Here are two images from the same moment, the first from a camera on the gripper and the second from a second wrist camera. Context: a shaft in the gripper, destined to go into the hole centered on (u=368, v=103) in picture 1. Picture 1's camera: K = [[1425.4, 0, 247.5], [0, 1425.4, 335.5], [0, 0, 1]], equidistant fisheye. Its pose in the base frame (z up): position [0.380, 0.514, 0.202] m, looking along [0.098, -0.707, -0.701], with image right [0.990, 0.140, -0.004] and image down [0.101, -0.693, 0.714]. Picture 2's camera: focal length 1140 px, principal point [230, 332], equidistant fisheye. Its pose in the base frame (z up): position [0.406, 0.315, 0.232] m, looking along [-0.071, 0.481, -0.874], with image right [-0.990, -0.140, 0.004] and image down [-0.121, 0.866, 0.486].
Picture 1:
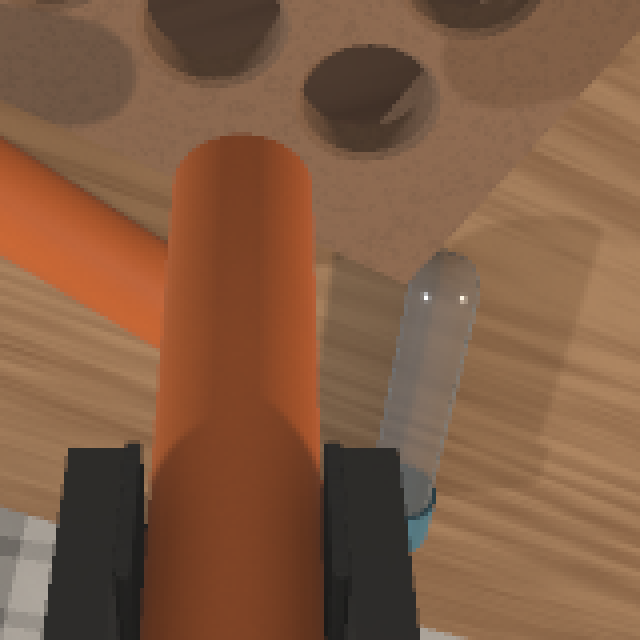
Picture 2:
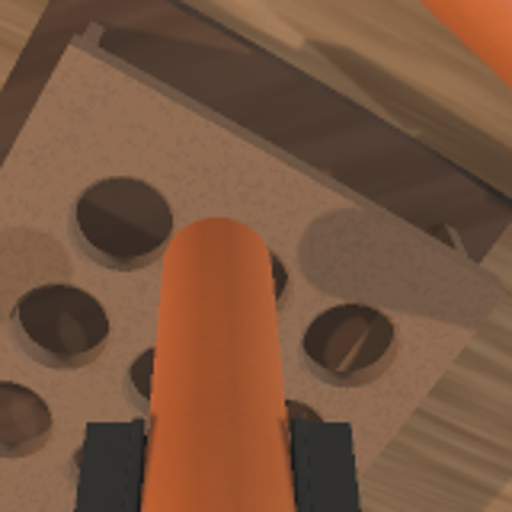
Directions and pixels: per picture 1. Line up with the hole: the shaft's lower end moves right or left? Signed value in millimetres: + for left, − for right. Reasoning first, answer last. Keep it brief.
Tip at [242, 189], hole at [368, 103]
Gap along the axis ≈ 18.0 mm
Pushed straight in, it lands at [243, 107]
Its miss has a component of 124.8 px left
Scale that way ≈ 7.18 px/mm
Offset = 124.8 / 7.18 = 17.4 mm
Final answer: -17.4
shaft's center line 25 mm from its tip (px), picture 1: [239, 326]
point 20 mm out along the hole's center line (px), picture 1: [377, 195]
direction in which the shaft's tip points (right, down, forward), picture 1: [0.01, -0.72, 0.70]
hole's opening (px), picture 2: [122, 227]
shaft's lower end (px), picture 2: [217, 267]
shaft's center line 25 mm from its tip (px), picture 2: [217, 340]
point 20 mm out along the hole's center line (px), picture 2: [112, 276]
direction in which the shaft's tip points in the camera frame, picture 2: [-0.01, -0.48, 0.88]
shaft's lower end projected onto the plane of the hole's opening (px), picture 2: [217, 223]
